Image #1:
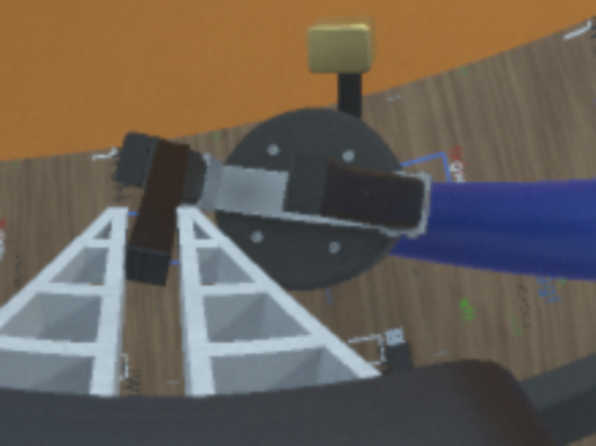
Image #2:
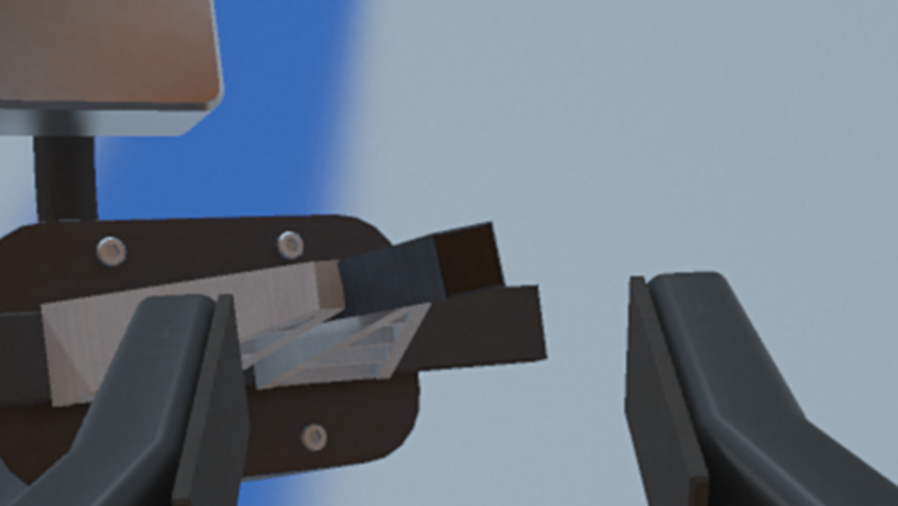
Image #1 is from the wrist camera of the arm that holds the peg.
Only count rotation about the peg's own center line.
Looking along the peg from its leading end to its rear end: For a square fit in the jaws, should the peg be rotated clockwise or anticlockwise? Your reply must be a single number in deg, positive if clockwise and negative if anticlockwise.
8
